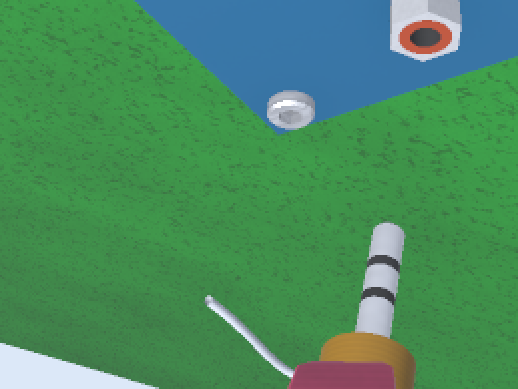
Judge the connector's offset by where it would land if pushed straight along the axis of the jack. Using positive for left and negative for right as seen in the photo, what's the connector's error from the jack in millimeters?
+4.9 mm

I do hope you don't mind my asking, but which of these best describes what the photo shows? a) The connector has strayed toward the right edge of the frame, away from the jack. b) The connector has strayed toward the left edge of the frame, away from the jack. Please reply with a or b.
b

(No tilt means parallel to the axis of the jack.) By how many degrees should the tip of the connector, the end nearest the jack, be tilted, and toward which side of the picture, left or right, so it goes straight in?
9° to the left

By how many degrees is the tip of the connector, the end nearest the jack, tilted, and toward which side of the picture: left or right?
9° to the right

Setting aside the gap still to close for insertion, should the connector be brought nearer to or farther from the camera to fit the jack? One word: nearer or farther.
nearer

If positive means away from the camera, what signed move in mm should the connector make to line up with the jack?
-1.8 mm

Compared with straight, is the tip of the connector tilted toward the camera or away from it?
The tip is tilted 8° away from the camera.
